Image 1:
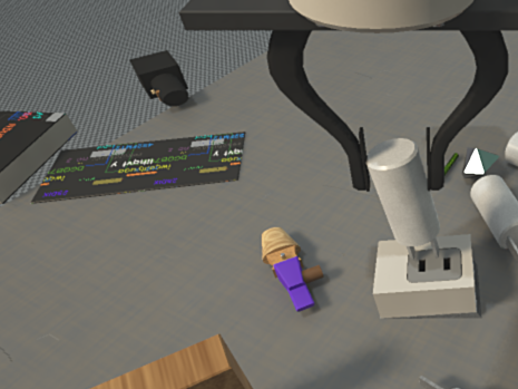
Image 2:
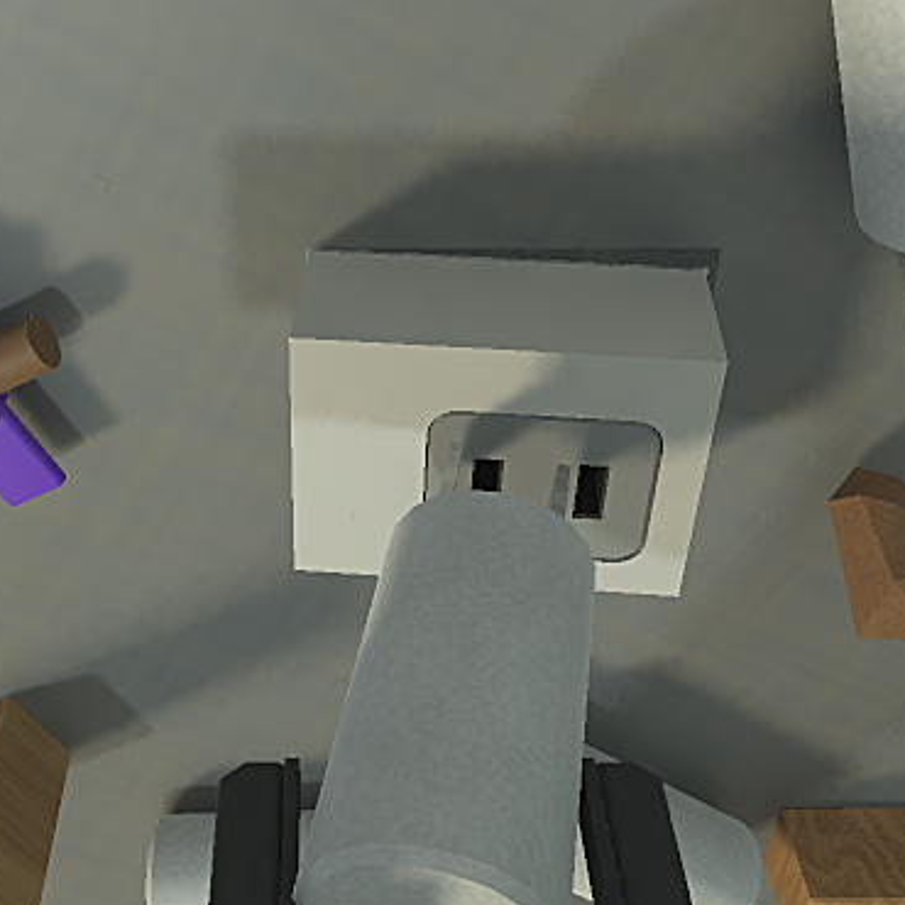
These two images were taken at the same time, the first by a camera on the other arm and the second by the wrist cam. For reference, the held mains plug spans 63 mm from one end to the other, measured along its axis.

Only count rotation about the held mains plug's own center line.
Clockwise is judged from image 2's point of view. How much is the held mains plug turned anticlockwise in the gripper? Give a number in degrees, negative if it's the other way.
-5.4
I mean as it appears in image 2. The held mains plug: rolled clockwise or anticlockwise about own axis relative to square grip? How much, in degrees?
5.4° clockwise
